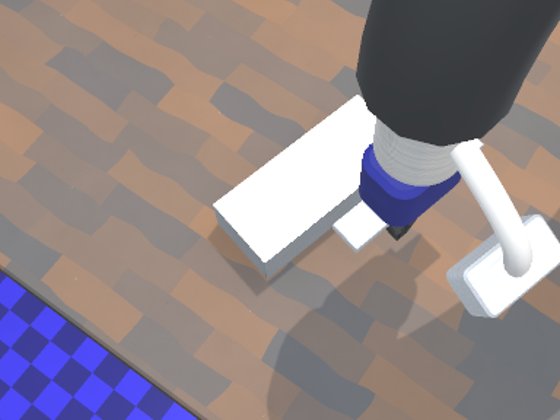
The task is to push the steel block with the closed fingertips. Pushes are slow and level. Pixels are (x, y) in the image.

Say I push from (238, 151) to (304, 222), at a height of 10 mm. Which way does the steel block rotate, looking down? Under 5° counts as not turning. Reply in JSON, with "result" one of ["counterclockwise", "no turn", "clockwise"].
{"result": "counterclockwise"}
